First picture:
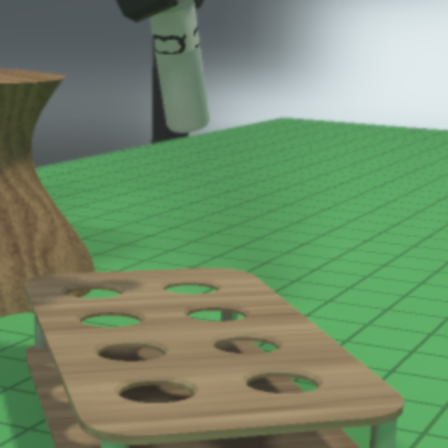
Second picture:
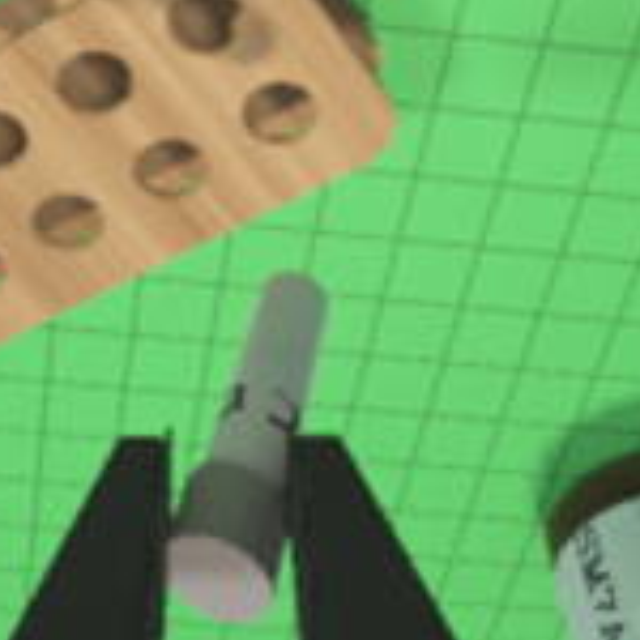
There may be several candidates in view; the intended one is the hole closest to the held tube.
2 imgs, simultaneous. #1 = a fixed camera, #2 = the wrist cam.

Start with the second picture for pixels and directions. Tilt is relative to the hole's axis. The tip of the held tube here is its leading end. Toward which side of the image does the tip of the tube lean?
Right
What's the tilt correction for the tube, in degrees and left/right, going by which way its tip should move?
17° left
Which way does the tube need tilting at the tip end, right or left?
Left
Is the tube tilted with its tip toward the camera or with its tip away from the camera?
It's tilted 5° with its tip away from the camera.
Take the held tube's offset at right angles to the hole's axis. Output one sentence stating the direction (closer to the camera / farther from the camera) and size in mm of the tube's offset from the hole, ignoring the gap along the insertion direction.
The tube is 1 mm closer to the camera.
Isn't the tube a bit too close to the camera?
Yes
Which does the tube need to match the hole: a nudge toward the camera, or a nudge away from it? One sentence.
It needs a nudge away from the camera.
